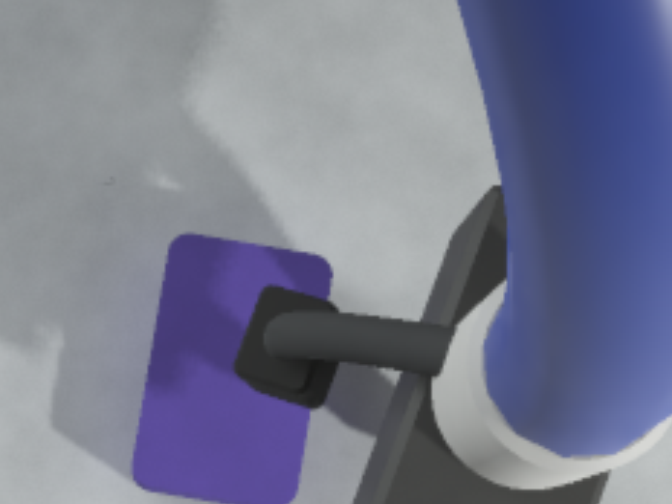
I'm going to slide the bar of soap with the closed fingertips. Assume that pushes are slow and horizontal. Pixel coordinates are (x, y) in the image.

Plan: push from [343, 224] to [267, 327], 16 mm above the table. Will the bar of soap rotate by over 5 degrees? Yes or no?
No
